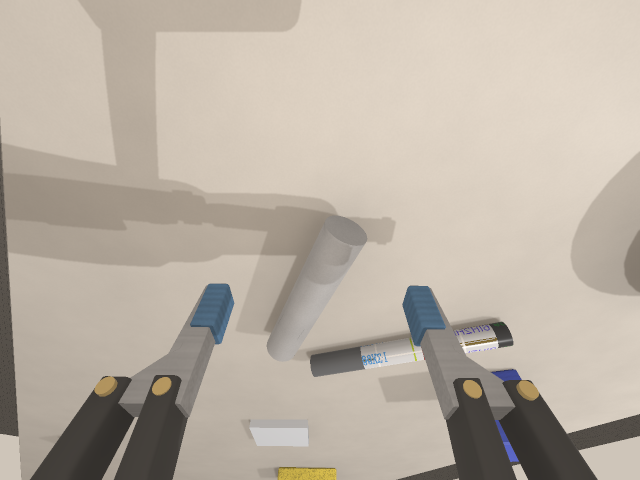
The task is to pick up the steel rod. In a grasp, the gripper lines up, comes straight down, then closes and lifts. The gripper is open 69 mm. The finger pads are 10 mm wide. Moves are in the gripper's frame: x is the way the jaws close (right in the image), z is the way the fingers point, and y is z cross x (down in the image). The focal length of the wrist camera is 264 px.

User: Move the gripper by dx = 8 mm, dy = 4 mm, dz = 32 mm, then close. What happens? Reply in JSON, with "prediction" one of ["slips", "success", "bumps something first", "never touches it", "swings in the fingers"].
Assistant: {"prediction": "swings in the fingers"}

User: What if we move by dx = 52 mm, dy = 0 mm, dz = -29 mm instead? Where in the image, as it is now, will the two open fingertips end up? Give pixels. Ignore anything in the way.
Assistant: [371, 365] and [589, 367]
